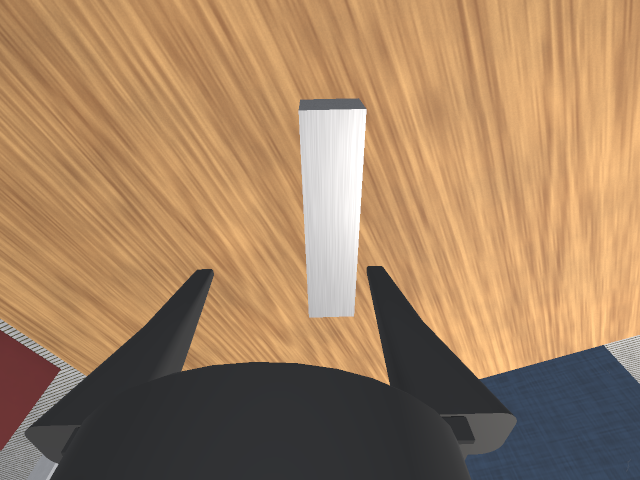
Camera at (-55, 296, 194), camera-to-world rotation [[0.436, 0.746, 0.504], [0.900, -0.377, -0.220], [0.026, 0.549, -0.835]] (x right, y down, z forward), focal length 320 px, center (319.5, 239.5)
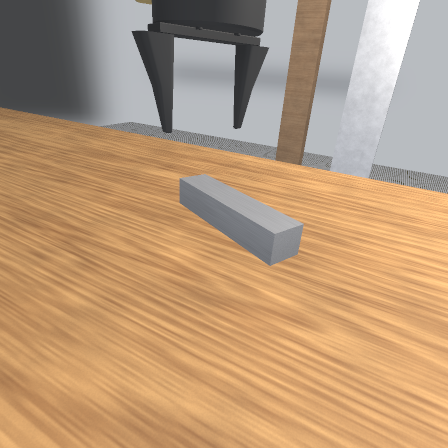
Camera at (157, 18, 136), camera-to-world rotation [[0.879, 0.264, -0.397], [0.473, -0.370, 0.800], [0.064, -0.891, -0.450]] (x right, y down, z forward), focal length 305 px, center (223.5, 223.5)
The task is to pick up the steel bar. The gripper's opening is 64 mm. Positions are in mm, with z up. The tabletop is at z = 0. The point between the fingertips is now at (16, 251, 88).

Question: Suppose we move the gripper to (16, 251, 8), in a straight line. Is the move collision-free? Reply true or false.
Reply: false

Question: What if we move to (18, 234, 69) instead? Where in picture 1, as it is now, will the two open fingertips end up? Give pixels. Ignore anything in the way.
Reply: (197, 260) and (330, 258)
